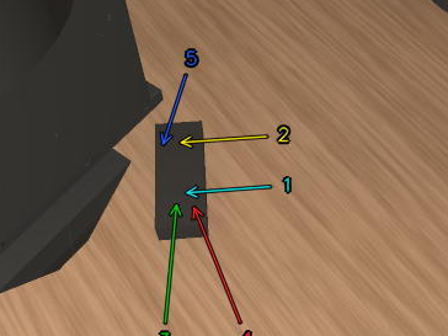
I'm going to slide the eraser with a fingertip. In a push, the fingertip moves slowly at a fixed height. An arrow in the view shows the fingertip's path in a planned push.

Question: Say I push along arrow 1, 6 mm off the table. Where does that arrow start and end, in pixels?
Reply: From (270, 186) to (187, 192)

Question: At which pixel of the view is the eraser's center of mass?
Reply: (181, 178)

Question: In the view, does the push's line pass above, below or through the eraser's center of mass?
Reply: Below it

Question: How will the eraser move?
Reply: It slides, and turns clockwise by about 30° (seen from above).
